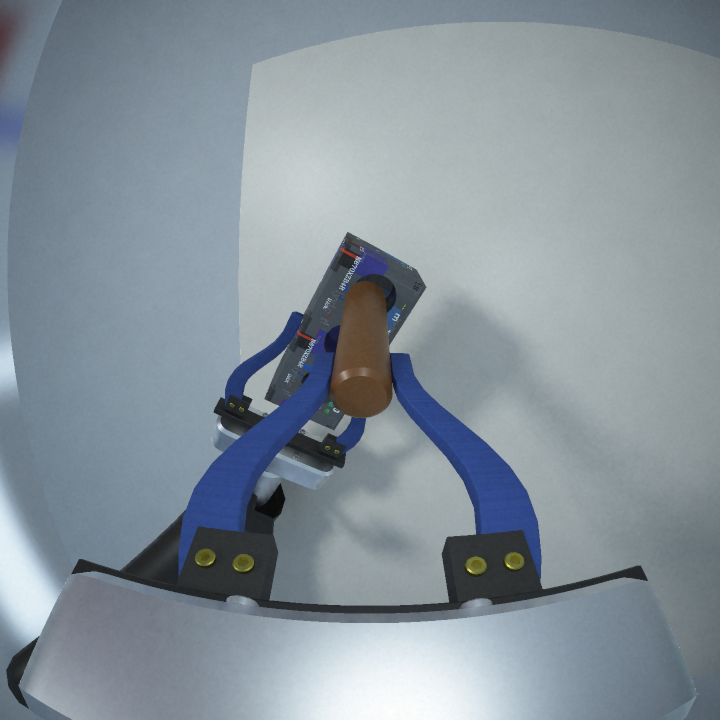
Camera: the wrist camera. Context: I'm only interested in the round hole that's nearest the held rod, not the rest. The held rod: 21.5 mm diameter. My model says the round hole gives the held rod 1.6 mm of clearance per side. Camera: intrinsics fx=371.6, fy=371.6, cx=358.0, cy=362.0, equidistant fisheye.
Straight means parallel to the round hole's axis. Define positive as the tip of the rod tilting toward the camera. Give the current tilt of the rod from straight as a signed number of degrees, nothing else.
4

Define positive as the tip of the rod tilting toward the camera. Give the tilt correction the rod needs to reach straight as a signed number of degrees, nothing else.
-4

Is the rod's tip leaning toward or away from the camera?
It's leaning toward the camera.

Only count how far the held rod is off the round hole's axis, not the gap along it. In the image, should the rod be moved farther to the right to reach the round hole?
Yes
